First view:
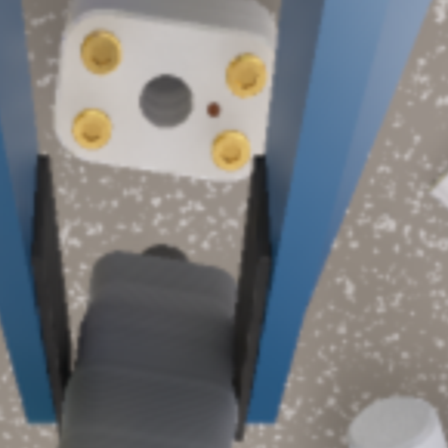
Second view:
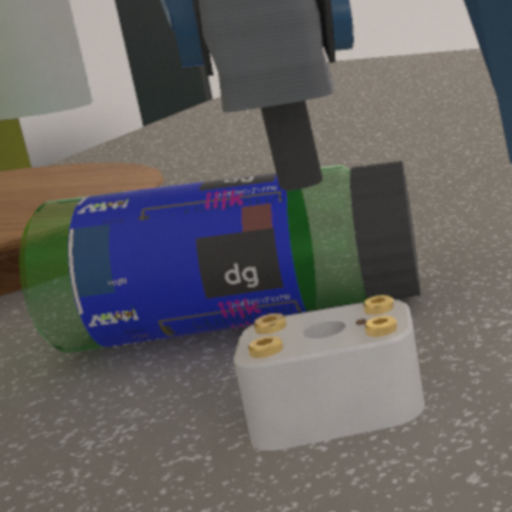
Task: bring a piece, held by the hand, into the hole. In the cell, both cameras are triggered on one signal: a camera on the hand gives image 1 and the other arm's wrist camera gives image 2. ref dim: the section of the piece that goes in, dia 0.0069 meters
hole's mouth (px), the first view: (166, 101)
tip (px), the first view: (163, 268)
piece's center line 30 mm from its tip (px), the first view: (147, 412)
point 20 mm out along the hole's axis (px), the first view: (165, 161)
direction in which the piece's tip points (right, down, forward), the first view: [0.06, -0.63, 0.78]
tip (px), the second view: (301, 184)
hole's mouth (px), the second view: (324, 329)
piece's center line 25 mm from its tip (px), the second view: (265, 28)
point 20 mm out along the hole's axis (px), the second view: (305, 223)
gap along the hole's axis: 29.2 mm
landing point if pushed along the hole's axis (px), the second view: (331, 349)
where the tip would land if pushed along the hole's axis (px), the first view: (164, 169)
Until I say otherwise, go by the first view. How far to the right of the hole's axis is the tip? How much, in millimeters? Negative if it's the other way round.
-0.2
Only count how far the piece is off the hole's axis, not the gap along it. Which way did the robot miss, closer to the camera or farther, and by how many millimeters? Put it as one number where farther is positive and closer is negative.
+9.8 mm
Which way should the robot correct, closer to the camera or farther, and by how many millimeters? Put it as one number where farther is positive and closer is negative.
-9.8 mm
